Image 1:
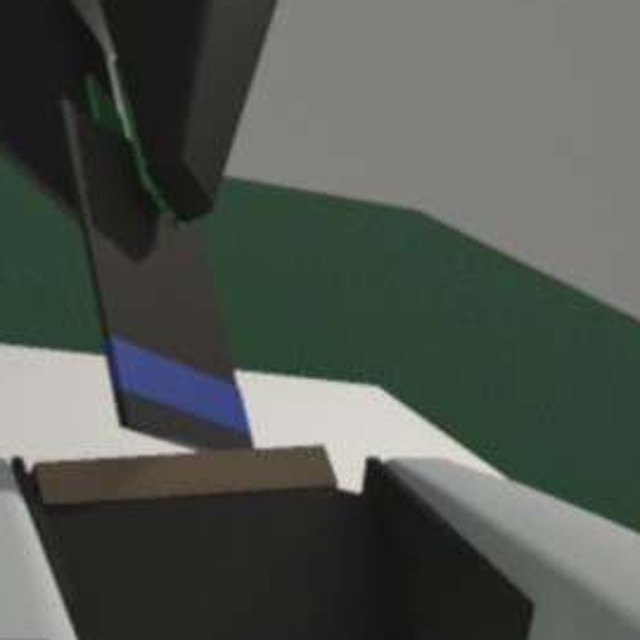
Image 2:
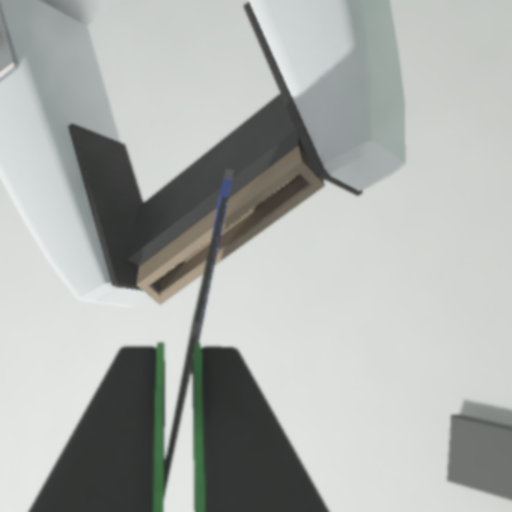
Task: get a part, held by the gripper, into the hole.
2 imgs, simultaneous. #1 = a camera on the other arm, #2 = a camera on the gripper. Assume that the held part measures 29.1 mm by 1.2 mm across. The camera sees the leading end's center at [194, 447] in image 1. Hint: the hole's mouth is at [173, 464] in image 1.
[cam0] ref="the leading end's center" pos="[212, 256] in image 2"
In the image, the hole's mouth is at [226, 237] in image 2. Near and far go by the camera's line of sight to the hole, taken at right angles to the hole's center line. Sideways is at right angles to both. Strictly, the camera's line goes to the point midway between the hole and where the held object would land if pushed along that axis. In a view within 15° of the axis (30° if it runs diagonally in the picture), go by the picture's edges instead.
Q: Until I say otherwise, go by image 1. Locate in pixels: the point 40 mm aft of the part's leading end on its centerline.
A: [126, 145]

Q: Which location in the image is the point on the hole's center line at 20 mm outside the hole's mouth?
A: [130, 315]

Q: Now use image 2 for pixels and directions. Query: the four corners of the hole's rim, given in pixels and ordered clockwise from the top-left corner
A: [150, 285], [300, 175], [309, 185], [160, 294]

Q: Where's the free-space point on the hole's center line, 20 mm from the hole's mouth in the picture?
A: [229, 321]

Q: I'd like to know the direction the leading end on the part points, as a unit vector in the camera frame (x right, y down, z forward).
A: [0.18, -0.37, 0.91]

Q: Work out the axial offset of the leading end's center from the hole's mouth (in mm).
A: 2.0 mm

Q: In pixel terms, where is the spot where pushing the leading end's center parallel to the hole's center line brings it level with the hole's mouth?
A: [212, 249]

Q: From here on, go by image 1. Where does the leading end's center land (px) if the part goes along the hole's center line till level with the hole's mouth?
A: [199, 463]

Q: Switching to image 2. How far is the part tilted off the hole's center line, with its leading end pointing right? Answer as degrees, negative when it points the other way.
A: 6

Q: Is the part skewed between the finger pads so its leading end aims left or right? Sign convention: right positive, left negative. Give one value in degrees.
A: 8

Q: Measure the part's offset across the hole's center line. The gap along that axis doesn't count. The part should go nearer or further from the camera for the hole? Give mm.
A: Nearer, 2.1 mm.

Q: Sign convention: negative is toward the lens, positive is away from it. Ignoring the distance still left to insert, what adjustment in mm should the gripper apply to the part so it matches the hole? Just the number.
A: -2.1

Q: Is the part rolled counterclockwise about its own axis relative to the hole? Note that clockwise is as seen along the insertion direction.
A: Yes

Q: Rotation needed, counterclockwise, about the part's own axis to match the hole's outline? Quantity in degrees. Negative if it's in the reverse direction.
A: -39

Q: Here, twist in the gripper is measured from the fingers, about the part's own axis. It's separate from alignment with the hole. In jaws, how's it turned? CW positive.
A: +9°

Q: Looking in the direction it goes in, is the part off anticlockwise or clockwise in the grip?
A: clockwise

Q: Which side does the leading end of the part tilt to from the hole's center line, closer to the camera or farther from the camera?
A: Farther

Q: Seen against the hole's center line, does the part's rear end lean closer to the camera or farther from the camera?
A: Closer
